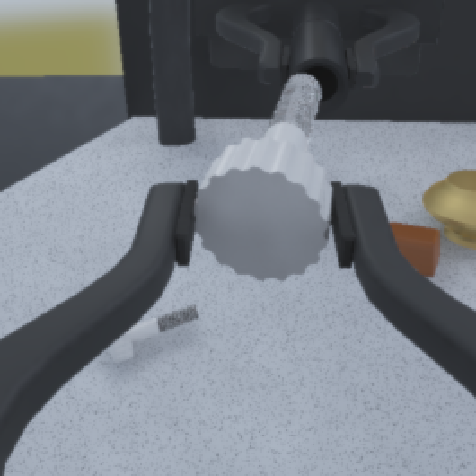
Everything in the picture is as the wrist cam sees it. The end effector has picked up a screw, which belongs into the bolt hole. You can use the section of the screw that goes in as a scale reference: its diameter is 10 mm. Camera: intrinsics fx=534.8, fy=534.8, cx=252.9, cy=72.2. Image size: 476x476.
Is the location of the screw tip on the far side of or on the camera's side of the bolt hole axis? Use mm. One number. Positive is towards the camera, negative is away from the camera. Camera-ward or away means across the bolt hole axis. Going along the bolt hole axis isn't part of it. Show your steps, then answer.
Tip at (302, 90), bolt hole at (318, 86)
Gap along the axis ≈ 2.6 mm
Pushed straight in, it lands at (303, 86)
Its miss has a component of 0.7 px towards the camera
Scale that way ≈ 3.37 px/mm
Offset = 0.7 / 3.37 = 0.2 mm
So: 0.2

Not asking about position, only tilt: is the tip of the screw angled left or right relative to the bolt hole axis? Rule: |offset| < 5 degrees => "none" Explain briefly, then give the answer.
Tip at (302, 90)
50 mm back along its center line: (265, 203)
If it were straight, that would be at (300, 206)
The difference has a component of 34.7 px left
At about 5.52 px/mm, that's 34.7 / 5.52 = 6.3 mm
Its tail end leans asin(6.3 / 50) = 7° that way, so its tip points right
So: Right
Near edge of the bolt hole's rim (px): (318, 68)
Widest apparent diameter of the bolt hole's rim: 40 px
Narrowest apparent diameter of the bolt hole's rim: 36 px
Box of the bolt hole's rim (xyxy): [298, 68, 338, 104]
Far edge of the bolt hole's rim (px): (318, 104)
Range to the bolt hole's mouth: 14.5 cm
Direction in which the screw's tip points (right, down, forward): [0.22, -0.38, 0.90]
